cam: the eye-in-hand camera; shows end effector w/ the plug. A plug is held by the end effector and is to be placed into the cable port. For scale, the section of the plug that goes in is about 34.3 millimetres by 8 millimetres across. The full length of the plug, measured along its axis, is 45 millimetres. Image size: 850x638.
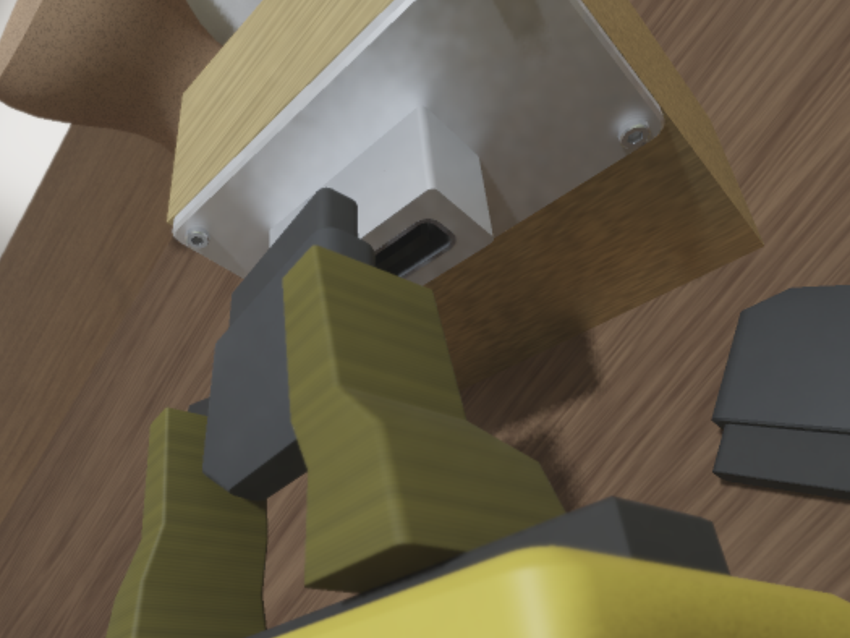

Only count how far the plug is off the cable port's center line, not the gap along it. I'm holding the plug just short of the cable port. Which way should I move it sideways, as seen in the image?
Right.
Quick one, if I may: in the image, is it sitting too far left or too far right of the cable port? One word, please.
left
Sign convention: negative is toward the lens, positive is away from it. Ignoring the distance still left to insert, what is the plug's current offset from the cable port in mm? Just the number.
-15
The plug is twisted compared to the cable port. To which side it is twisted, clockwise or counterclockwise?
Counterclockwise
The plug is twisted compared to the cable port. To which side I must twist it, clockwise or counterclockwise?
Clockwise
